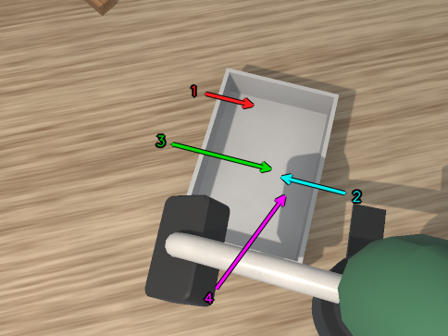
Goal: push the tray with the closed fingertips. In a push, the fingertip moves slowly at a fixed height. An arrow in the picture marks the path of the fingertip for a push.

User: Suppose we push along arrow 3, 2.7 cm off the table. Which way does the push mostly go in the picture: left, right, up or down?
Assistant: right

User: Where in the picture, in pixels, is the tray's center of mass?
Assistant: (260, 170)

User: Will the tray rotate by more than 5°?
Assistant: No.
